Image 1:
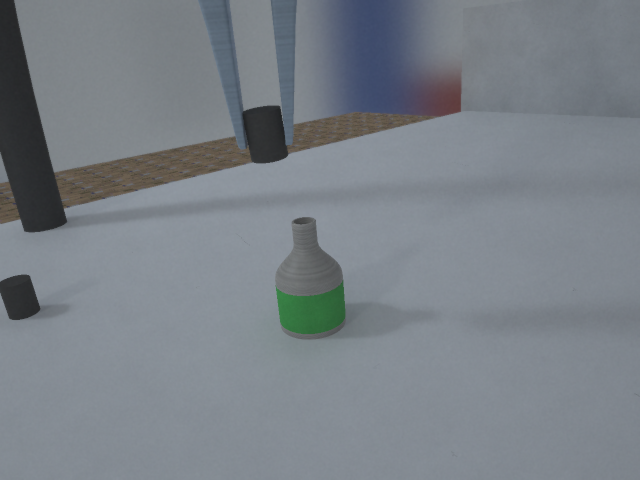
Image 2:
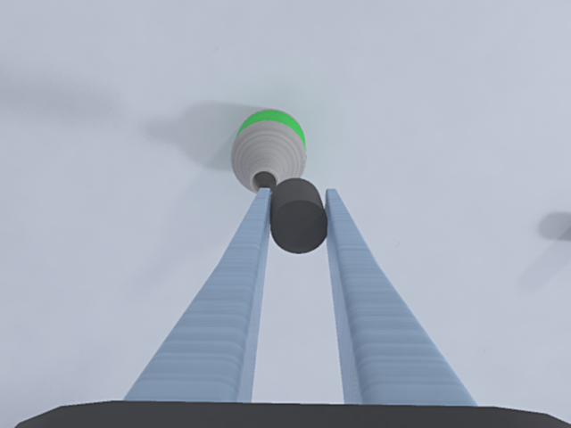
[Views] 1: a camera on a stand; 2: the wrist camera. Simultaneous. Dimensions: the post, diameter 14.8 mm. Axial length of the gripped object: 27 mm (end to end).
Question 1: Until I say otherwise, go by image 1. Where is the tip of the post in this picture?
(303, 220)
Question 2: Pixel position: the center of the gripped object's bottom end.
(270, 157)
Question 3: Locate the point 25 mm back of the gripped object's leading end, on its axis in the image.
(261, 112)
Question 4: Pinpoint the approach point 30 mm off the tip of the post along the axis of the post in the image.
(298, 171)
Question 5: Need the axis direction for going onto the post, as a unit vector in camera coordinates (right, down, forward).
[0.08, 0.93, 0.36]
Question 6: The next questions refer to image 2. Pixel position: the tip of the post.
(264, 182)
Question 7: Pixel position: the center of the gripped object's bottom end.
(295, 202)
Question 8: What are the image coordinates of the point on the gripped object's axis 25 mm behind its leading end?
(299, 225)
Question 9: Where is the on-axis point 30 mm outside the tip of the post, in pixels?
(259, 207)
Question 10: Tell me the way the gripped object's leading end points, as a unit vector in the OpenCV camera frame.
[-0.05, -0.38, 0.93]
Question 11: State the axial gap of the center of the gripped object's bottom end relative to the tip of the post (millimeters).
41 mm
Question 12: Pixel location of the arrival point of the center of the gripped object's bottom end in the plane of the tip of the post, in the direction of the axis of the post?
(295, 168)
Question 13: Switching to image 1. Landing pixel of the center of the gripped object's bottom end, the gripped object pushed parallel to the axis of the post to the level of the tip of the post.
(278, 227)
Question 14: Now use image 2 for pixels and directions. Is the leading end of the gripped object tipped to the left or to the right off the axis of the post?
Left
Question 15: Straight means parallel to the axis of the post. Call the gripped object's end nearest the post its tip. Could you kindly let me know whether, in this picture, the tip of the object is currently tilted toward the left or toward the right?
The tip is tilted toward the left.
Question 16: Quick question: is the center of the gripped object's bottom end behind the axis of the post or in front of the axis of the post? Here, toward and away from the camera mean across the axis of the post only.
In front
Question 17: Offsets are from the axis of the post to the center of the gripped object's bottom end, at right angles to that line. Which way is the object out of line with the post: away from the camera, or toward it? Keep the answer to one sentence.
It is out of line toward the camera.
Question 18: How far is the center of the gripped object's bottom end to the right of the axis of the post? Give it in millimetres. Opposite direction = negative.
+14
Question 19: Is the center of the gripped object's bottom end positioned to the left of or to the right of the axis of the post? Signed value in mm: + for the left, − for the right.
-14
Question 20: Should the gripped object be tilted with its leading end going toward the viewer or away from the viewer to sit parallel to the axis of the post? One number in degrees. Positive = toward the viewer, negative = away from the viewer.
+3.6
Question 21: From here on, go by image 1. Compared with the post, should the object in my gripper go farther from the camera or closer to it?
It should go farther from the camera.
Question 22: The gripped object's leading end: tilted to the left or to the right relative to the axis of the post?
Right
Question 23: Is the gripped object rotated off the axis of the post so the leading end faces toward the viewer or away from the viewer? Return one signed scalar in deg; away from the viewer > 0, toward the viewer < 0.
+3.2
